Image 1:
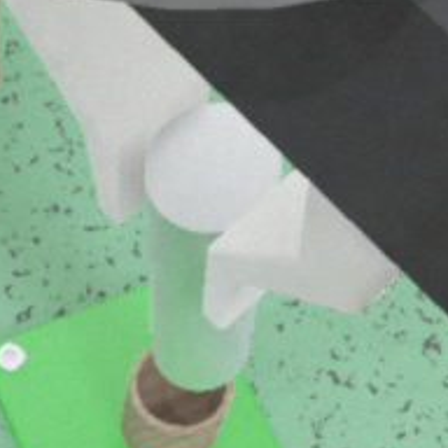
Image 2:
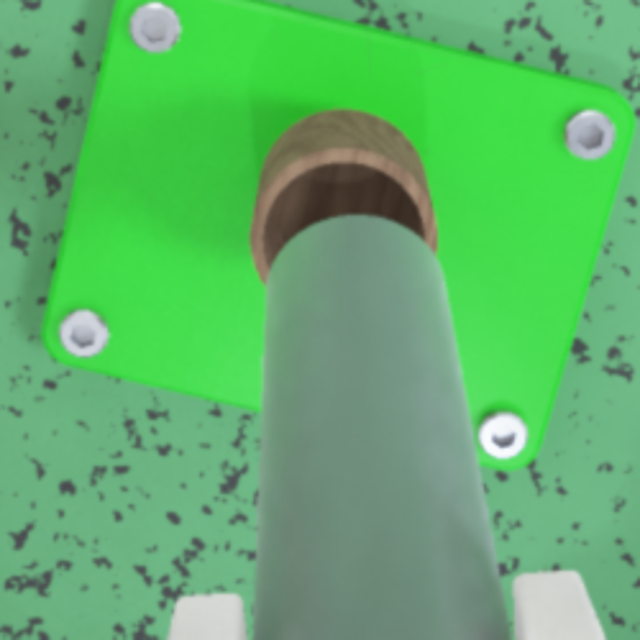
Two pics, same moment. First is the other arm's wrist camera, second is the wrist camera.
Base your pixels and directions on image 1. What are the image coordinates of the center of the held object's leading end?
(200, 343)

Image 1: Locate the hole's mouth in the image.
(181, 384)

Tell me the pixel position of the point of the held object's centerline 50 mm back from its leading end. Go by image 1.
(208, 217)

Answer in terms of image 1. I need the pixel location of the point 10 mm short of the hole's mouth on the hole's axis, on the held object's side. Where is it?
(188, 360)

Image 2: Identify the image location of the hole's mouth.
(343, 240)

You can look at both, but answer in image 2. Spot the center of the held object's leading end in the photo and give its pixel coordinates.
(355, 295)

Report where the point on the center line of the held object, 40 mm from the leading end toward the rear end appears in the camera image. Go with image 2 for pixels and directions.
(377, 590)

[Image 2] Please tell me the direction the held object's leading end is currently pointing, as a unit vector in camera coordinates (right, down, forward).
[-0.01, -0.35, 0.94]

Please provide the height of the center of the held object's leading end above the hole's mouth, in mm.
17.8 mm

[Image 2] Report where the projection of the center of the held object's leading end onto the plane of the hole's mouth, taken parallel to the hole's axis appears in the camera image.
(353, 237)

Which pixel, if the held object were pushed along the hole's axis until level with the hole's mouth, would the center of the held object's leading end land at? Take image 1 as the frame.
(186, 387)

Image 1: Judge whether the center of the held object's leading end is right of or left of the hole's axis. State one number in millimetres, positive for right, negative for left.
1.1

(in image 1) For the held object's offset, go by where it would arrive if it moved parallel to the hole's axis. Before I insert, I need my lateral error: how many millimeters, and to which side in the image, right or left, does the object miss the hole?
1.1 mm, right

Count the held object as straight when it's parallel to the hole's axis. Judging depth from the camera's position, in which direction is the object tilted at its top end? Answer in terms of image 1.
Toward the camera's position

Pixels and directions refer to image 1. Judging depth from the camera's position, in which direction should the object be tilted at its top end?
Away from the camera's position

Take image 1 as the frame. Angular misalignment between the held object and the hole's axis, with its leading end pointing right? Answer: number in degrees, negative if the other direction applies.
5

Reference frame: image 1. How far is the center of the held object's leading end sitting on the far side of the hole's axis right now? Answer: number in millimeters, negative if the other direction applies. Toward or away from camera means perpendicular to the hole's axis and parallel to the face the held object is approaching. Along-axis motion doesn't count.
-0.3

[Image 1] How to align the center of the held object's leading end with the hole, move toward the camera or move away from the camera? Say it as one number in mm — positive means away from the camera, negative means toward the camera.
0.3
